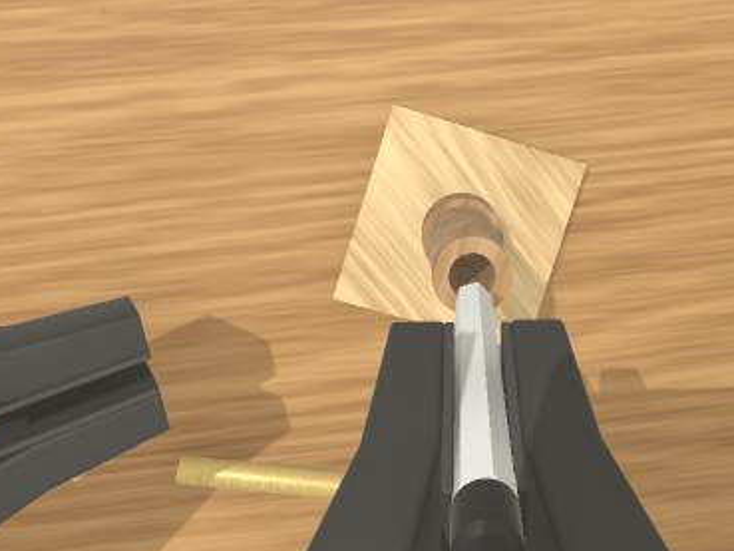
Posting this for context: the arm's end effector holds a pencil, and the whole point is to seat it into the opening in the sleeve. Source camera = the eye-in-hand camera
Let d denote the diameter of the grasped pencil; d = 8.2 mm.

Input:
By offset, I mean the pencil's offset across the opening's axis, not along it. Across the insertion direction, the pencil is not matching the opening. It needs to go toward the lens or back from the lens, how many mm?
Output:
Toward the lens, 1.2 mm.

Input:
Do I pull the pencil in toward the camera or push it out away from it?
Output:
Pull it in toward the camera, 1.2 mm.

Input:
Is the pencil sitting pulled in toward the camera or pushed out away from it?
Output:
Pushed out away from the camera, 1.2 mm.

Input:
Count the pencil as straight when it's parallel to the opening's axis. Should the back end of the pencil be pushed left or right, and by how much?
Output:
Right, 3°
